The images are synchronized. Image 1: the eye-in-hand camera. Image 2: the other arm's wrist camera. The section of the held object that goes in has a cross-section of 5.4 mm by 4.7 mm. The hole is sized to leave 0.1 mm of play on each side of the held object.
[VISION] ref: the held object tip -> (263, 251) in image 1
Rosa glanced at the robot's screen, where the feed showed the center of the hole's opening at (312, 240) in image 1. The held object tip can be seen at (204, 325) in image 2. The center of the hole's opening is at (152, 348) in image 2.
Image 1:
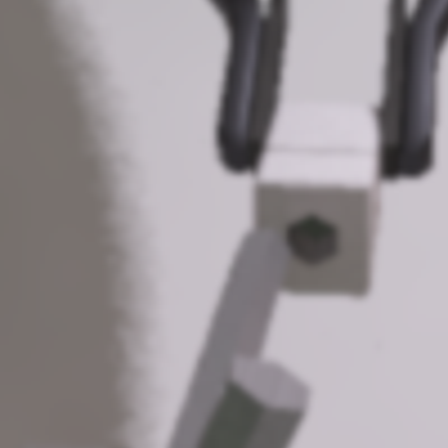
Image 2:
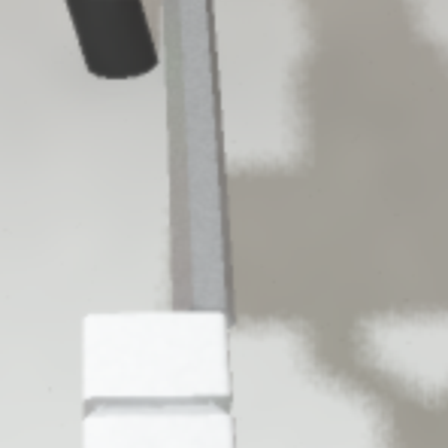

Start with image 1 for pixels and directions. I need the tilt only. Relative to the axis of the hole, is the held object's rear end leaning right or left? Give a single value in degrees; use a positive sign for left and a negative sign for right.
+1
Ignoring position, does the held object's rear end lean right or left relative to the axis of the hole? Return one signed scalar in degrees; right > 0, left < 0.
-1
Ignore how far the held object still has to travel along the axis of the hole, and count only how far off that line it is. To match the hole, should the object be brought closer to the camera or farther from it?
Closer
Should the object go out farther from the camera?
No
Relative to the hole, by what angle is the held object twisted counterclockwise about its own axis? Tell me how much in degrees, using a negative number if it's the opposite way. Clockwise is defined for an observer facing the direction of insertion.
-23
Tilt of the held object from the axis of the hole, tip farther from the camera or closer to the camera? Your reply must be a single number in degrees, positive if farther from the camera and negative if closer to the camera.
0
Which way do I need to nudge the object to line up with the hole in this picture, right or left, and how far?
Right, 4.3 mm
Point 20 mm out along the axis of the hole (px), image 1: (293, 333)
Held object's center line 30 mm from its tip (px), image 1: (216, 400)
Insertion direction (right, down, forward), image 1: [0.02, -0.30, 0.95]
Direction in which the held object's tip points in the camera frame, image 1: [0.04, -0.29, 0.96]
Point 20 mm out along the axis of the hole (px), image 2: (145, 158)
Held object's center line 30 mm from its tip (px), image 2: (191, 62)
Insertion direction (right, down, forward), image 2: [-0.01, 0.81, -0.59]
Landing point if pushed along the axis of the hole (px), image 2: (206, 349)
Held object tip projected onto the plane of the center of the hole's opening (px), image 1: (266, 241)
